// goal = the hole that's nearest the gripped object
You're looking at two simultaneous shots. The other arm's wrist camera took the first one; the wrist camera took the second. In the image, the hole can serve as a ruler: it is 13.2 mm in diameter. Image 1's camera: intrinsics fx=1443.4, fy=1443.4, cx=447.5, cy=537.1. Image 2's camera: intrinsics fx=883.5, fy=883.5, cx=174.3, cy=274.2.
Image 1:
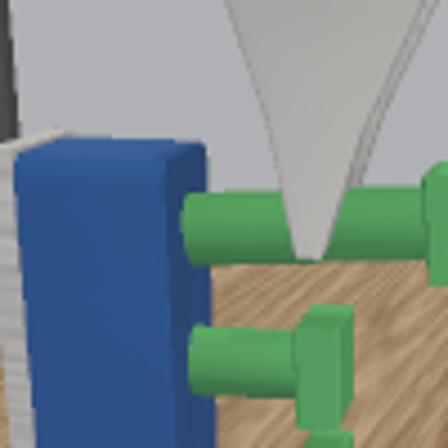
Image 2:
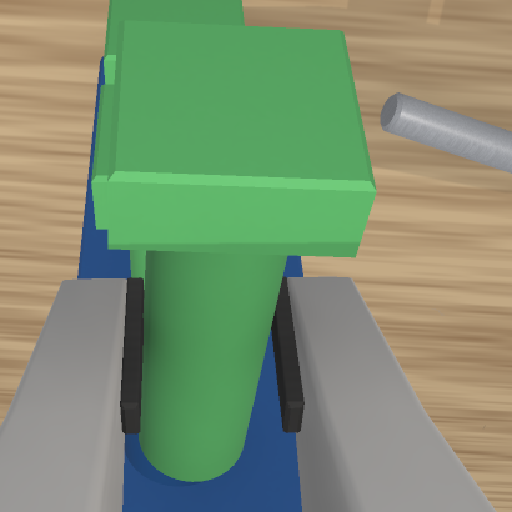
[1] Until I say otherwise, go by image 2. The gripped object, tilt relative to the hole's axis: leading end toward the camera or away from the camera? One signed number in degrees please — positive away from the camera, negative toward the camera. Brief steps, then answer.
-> If it were straight, the gripped object would be seen about 34° from end-on
It's seen about 30° from end-on
Its rear end leans 34 - 30 = 4° toward the camera, so its leading end points away from the camera
Final answer: 4

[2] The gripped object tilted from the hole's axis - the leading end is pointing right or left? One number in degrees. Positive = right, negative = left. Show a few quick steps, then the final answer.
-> Leading end at (191, 432)
30 mm back along its center line: (214, 267)
If it were straight, that would be at (192, 249)
The difference has a component of 20.9 px right
At about 10.89 px/mm, that's 20.9 / 10.89 = 1.9 mm
Its rear end leans asin(1.9 / 30) = 4° that way, so its leading end points left
Final answer: -4

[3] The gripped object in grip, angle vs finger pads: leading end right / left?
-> left
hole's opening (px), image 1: (191, 227)
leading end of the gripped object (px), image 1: (193, 229)
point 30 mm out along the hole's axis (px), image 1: (362, 234)
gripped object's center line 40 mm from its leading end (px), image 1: (421, 222)
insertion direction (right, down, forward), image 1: [-1.00, -0.05, 0.06]
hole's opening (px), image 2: (178, 437)
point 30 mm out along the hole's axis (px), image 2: (176, 255)
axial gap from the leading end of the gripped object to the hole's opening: 0.8 mm
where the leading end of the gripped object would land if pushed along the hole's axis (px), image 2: (191, 436)
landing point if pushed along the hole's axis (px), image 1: (189, 229)

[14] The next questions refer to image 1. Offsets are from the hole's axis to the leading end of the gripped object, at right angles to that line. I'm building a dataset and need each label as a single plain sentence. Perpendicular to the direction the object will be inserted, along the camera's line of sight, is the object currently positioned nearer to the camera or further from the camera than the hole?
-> It is positioned nearer to the camera.

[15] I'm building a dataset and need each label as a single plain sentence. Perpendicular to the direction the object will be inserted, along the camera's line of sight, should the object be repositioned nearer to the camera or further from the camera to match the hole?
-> It should be repositioned further from the camera.
